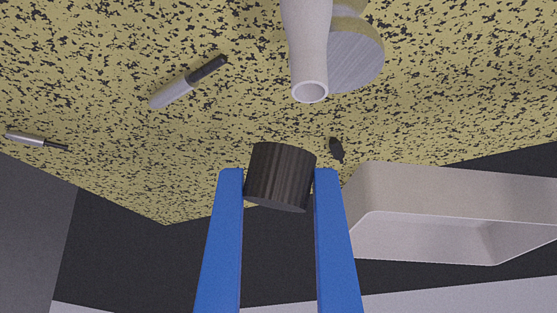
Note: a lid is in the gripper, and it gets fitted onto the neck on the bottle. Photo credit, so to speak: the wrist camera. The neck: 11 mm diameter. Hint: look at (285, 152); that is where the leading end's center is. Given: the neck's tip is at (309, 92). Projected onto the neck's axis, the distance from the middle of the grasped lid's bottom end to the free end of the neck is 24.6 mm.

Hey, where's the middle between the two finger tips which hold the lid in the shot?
(278, 172)

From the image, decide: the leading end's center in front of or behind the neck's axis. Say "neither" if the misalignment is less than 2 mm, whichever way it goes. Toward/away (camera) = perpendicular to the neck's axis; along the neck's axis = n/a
In front

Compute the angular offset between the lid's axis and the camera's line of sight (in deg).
76.2 degrees

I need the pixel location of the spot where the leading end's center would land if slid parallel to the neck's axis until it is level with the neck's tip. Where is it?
(284, 74)

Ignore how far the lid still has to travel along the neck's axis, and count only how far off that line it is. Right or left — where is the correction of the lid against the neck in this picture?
Right

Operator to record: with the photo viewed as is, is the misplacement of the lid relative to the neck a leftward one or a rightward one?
Leftward

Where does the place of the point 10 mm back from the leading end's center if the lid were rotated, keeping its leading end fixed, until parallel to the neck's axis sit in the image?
(285, 188)

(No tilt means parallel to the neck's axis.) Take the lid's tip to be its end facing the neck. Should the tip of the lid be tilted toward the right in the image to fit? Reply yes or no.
no

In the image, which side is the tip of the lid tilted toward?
Right

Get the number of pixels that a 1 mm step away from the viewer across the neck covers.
2.1

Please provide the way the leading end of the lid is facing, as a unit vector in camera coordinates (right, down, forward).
[0.21, -0.95, 0.23]

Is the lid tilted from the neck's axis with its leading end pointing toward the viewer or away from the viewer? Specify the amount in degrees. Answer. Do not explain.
Toward, 14.7 degrees

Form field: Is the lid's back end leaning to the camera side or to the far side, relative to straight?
The back end leans 14.7° to the far side.
